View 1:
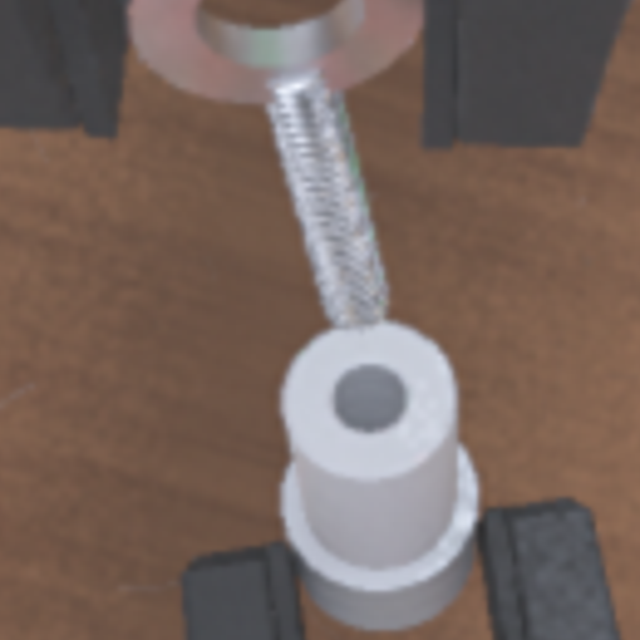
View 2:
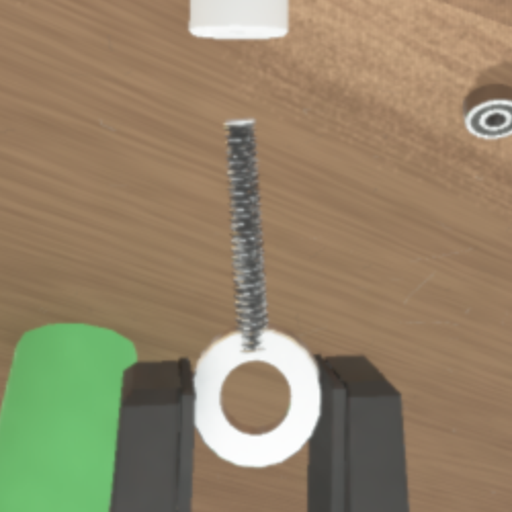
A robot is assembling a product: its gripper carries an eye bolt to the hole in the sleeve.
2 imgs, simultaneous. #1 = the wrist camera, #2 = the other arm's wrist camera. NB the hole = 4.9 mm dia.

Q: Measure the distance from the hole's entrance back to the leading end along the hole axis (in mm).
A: 10 mm

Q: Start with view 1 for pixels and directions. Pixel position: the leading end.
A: [357, 306]

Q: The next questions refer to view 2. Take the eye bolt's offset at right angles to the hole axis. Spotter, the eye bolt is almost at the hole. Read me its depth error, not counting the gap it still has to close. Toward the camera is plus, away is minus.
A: -2 mm

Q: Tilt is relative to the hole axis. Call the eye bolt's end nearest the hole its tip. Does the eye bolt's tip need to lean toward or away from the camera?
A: It needs to lean away from the camera.

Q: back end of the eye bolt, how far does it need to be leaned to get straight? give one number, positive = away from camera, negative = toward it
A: -4°

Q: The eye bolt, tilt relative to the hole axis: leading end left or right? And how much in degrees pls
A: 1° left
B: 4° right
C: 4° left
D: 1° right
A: C

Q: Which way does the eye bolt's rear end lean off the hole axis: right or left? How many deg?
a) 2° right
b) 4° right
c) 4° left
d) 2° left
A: b

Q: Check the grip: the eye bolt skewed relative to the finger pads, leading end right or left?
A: Left

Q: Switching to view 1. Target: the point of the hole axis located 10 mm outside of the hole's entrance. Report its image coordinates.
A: [362, 331]

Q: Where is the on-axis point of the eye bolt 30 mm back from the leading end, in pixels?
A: [280, 4]

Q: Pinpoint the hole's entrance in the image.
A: [369, 395]

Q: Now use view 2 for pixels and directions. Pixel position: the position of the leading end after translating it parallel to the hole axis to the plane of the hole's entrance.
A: [240, 35]

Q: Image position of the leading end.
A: [239, 119]

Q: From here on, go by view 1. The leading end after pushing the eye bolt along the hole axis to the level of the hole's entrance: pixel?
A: [364, 370]

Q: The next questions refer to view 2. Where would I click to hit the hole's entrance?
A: [238, 34]
